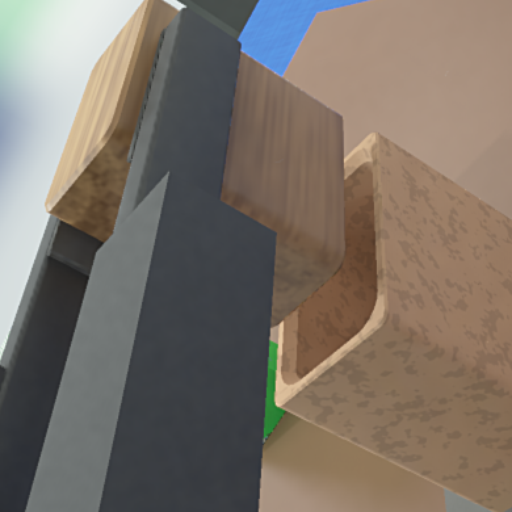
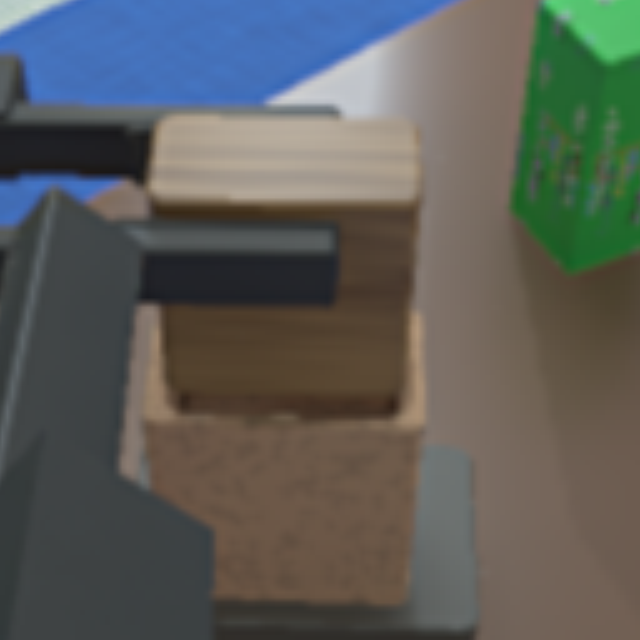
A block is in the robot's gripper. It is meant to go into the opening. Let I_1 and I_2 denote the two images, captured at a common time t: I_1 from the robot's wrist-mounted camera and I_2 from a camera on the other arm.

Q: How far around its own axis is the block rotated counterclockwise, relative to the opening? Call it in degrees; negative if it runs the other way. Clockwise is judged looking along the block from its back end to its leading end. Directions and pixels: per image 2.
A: 0

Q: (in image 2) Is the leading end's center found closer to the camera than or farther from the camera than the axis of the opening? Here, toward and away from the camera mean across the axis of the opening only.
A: closer

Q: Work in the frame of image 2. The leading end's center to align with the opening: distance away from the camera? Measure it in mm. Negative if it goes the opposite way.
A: 5.7
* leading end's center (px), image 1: (309, 216)
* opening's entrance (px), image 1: (328, 258)
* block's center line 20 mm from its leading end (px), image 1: (216, 161)
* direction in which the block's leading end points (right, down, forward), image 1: [0.79, 0.49, 0.37]
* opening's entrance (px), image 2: (285, 364)
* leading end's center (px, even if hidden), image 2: (285, 353)
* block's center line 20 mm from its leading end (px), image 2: (285, 267)
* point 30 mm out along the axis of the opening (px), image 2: (284, 239)
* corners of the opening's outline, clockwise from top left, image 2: (173, 318), (402, 323), (404, 414), (162, 407)
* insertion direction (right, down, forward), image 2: [0.03, 0.66, 0.75]
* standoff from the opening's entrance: 8.9 mm
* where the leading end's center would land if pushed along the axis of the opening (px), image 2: (285, 388)
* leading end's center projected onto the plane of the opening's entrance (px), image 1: (348, 239)

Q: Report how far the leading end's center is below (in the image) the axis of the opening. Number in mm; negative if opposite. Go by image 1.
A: -4.8

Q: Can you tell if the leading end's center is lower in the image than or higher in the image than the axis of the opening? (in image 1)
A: higher

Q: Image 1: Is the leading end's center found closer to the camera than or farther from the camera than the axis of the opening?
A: closer

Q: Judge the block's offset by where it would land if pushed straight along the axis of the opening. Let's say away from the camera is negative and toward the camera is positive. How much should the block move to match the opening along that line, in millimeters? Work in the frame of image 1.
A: -3.2 mm
